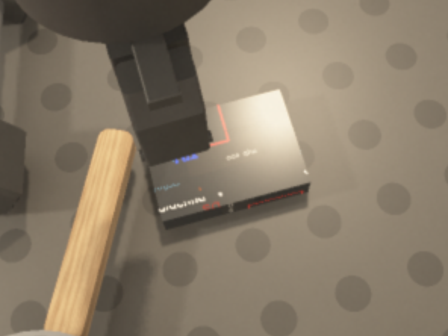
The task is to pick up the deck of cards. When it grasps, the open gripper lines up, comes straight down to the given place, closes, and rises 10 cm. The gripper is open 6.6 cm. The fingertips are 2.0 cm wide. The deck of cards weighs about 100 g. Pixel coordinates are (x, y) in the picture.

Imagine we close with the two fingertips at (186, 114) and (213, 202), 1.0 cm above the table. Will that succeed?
No
